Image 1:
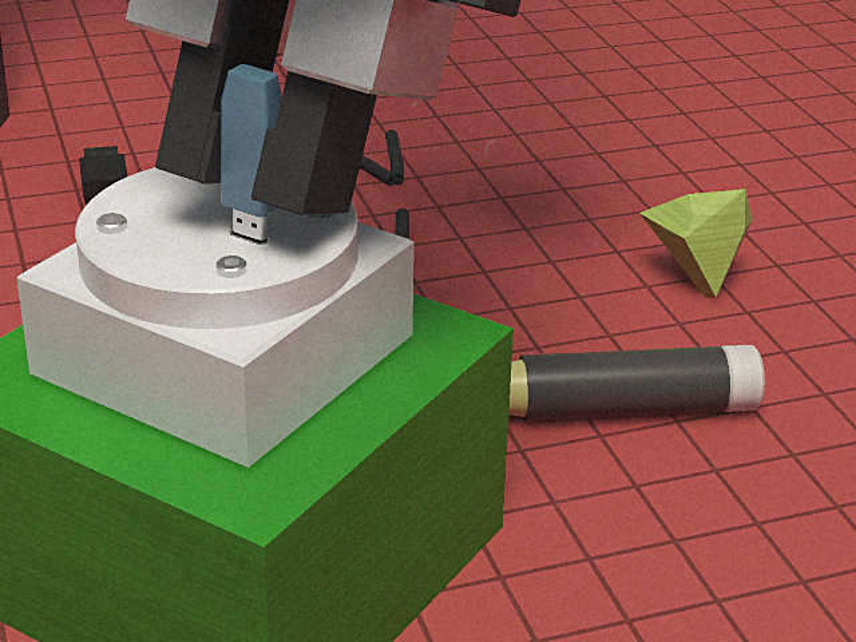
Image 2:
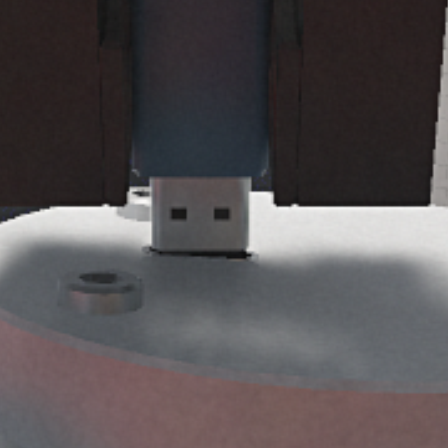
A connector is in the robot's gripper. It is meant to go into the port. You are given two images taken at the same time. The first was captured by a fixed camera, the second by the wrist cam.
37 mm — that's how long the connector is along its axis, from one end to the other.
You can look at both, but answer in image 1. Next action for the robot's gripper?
Swing the connector's upper end 3° left, pivoting on its tip. Twist it 5° clockwise, as seen from its upper end. Then guide it straight in.
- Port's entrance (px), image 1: [249, 236]
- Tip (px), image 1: [249, 234]
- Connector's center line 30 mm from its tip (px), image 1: [252, 105]
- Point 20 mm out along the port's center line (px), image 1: [245, 151]
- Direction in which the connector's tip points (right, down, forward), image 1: [-0.08, 0.85, 0.52]
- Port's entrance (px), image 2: [200, 252]
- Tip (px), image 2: [200, 248]
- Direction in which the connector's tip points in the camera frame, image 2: [0.00, 0.99, 0.16]
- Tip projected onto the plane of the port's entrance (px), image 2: [200, 252]
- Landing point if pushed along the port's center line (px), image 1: [249, 235]
